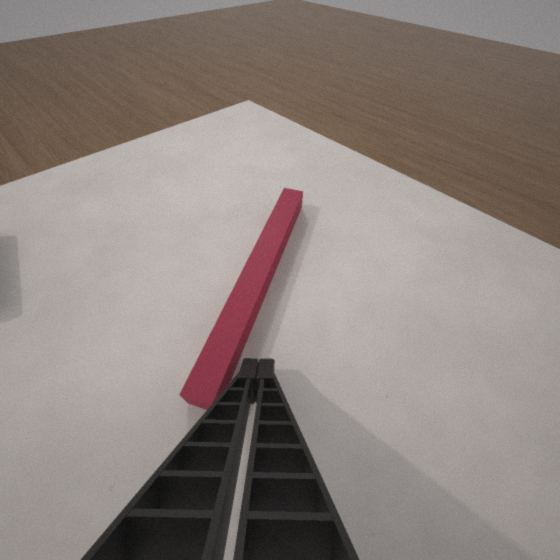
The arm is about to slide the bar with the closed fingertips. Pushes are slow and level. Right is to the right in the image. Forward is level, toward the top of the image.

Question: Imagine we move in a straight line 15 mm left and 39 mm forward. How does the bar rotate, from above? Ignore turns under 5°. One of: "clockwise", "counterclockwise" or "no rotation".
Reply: clockwise
